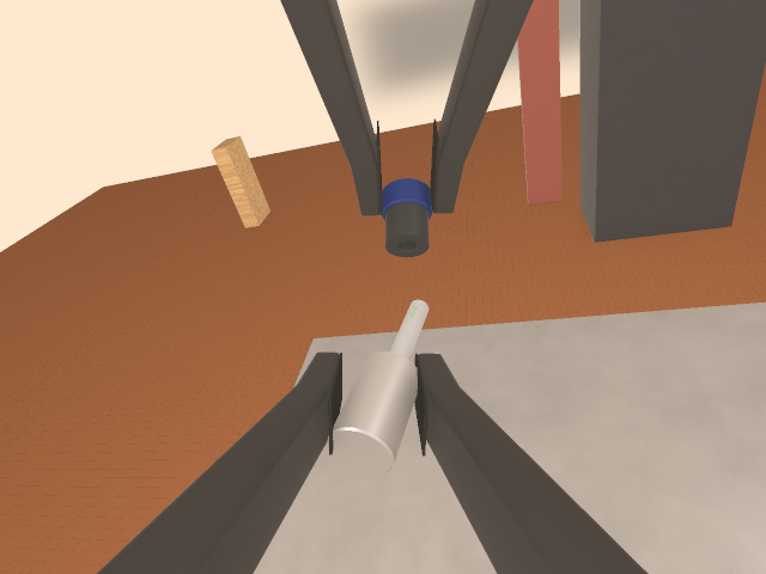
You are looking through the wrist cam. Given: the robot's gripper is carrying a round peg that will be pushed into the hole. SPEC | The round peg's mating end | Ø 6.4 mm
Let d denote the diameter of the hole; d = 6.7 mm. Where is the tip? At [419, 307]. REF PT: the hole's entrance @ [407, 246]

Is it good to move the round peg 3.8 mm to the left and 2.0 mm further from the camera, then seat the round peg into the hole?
No. Swing the round peg's tail end 15° to the right and 30° further from the camera, pivoting on its tip. Then make that move, and slide it straight in.
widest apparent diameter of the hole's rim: 18 px
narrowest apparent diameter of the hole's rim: 10 px
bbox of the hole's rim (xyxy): [398, 241, 416, 251]
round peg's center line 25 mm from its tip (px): [399, 356]
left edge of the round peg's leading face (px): [410, 305]
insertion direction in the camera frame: [0.01, -0.90, 0.44]
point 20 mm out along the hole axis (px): [408, 296]
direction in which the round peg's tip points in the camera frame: [0.30, -0.54, 0.78]
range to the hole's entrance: 16.7 cm
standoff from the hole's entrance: 24.8 mm
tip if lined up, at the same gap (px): [408, 309]
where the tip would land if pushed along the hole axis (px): [417, 243]
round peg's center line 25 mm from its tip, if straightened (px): [421, 381]
